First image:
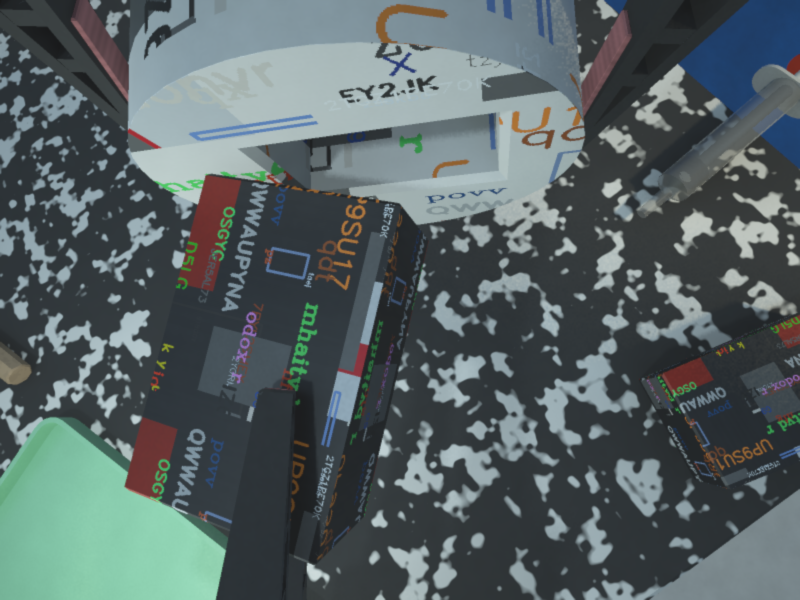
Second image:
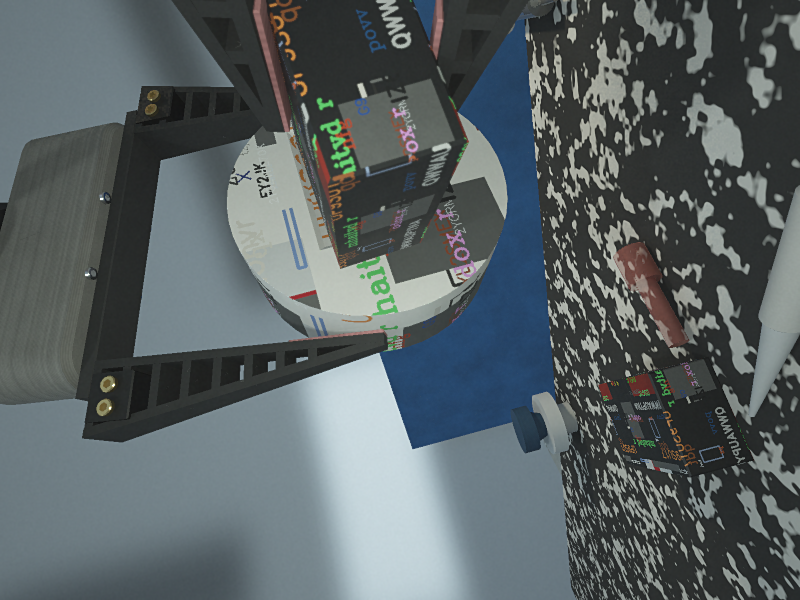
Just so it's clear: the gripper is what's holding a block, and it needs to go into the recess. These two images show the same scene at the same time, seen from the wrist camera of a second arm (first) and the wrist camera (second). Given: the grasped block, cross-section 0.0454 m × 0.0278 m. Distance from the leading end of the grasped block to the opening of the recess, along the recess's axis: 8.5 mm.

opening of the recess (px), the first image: [387, 166]
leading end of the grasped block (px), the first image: [325, 206]
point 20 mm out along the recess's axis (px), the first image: [390, 251]
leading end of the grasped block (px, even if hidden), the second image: [358, 193]
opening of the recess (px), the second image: [352, 174]
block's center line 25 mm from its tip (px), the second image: [358, 160]
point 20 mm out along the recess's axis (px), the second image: [347, 134]
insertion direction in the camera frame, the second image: [-0.01, 0.41, 0.91]
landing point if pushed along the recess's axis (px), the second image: [359, 208]
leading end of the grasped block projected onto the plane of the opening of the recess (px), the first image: [324, 171]
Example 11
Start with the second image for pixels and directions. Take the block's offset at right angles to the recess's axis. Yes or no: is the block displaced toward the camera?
Yes
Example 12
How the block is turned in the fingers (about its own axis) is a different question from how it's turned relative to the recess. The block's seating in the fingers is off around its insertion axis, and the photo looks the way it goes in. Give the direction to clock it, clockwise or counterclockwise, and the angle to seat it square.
clockwise, 20.5°
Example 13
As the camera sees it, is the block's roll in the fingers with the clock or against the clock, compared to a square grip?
against the clock
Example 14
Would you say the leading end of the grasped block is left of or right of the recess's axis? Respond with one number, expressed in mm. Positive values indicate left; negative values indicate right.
-1.5
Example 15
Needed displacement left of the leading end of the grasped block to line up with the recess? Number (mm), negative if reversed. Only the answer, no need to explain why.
1.5
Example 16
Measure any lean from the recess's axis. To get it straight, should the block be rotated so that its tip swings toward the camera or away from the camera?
Toward the camera
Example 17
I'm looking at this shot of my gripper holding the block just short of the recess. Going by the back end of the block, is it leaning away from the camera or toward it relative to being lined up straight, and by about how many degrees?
Toward the camera, 15.6°
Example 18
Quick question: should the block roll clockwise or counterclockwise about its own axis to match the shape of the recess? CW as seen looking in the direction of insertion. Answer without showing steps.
clockwise
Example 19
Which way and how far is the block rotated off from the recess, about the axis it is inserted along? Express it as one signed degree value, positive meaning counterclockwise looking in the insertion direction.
+3.1°
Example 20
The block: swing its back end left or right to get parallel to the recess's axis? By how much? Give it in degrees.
2.2° left
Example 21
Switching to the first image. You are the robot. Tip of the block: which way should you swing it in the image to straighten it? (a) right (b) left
b
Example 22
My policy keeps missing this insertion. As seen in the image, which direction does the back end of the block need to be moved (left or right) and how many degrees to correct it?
Right, 15.3 degrees
